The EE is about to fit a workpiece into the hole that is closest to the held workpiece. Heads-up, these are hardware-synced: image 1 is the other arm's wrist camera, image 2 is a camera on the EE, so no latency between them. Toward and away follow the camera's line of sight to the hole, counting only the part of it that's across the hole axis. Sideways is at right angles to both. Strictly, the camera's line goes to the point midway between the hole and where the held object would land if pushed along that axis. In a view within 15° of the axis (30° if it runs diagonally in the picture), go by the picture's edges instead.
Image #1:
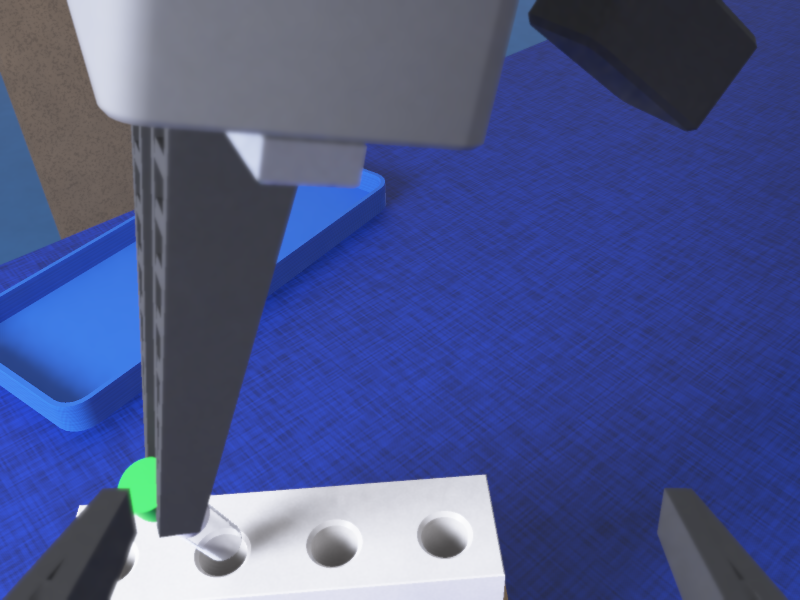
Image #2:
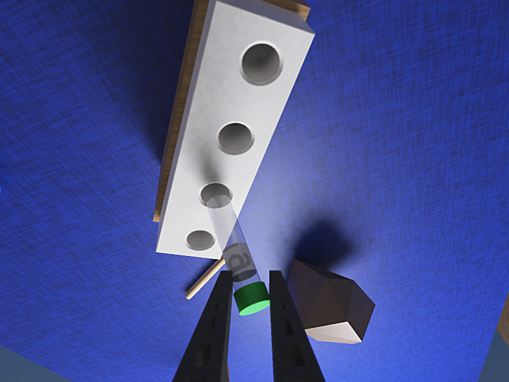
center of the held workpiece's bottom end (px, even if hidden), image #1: (224, 541)
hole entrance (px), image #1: (222, 552)
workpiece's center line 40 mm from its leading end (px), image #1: (160, 496)
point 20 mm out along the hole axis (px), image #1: (209, 507)
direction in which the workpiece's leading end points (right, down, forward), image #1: [0.18, 0.51, 0.84]
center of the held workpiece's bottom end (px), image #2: (217, 201)
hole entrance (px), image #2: (215, 195)
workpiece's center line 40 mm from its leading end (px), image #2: (248, 287)
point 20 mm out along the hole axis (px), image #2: (217, 228)
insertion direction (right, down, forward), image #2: [-0.12, -0.65, 0.75]
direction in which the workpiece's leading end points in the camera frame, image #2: [-0.34, -0.79, 0.50]
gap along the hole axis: 0.5 cm
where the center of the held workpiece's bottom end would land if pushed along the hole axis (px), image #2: (217, 193)
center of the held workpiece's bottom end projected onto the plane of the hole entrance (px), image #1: (227, 552)
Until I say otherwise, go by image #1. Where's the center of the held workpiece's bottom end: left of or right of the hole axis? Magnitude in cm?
right, 0.1 cm
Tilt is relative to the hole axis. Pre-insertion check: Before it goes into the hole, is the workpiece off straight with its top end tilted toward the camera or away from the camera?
Its top end is tilted 14° toward the camera.
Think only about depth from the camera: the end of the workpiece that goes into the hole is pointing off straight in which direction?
Away from the camera
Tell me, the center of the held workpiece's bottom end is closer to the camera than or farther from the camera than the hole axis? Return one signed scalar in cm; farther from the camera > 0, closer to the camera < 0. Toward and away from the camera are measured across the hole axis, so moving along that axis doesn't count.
-0.1
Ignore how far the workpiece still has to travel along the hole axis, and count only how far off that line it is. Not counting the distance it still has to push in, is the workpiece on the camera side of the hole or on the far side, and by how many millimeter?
On the camera side, 1 mm.
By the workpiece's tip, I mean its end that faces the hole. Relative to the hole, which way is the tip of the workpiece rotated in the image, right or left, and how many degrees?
Right, 16 degrees
